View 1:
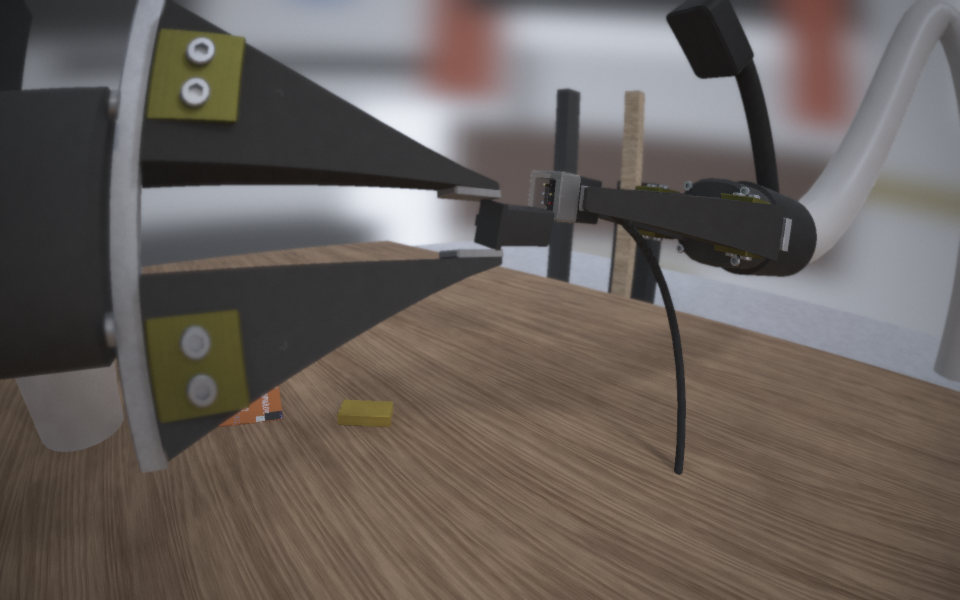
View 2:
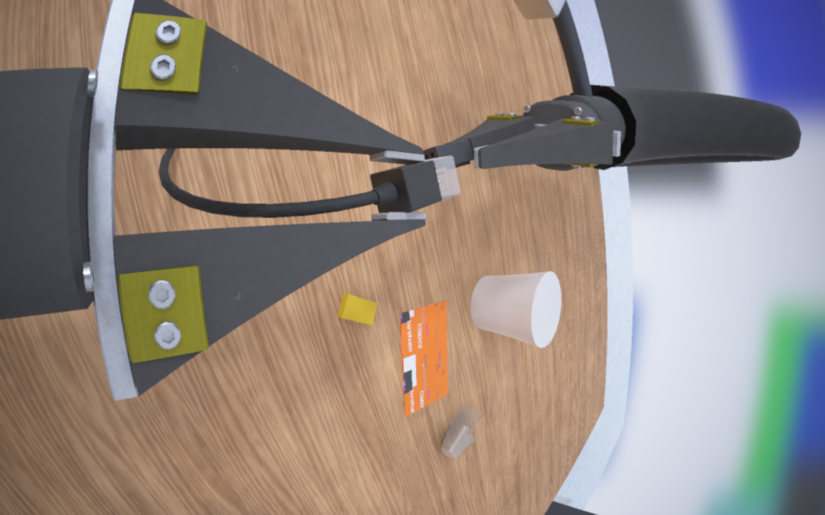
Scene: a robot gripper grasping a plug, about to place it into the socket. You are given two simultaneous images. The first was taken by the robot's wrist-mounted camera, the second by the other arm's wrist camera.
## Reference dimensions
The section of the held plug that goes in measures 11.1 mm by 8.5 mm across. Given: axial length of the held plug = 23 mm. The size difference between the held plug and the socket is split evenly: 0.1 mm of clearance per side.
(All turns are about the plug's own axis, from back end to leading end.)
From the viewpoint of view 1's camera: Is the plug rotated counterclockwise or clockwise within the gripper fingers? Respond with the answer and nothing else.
clockwise
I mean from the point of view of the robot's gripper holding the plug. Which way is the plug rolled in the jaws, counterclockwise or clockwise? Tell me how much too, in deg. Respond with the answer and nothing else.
17 degrees clockwise
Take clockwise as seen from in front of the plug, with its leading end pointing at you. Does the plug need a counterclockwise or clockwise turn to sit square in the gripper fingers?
clockwise
